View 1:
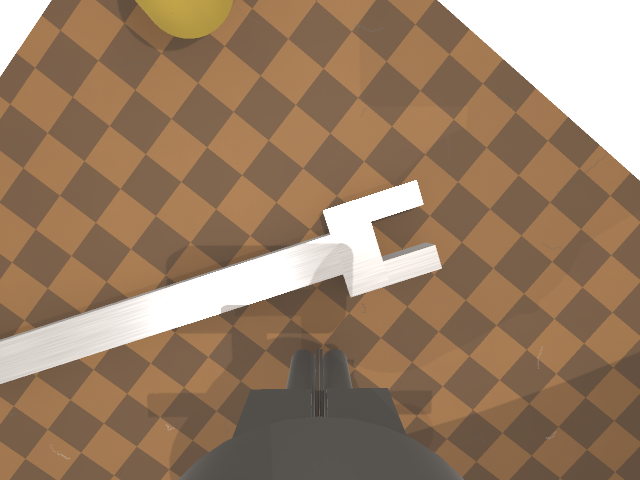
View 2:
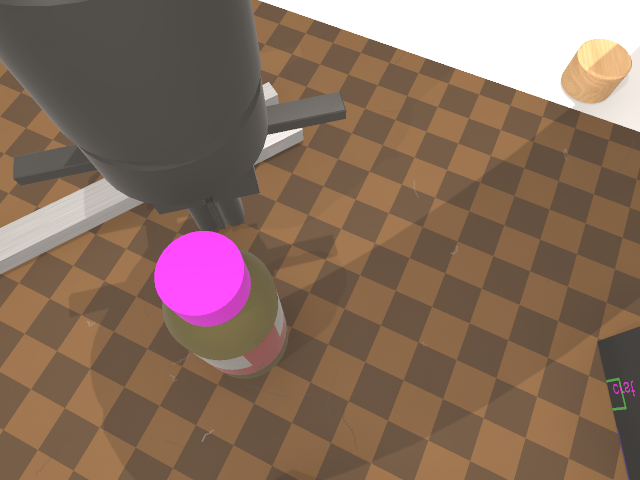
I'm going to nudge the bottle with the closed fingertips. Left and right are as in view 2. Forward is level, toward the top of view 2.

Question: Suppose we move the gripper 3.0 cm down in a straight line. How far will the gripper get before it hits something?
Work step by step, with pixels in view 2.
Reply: Path of the gripper's tip: (220, 214) to (230, 237)
Height above the table: 1.3 cm to -1.7 cm
After 1.3 cm, a finger hits the table at (225, 211).
Answer: About 1.3 cm
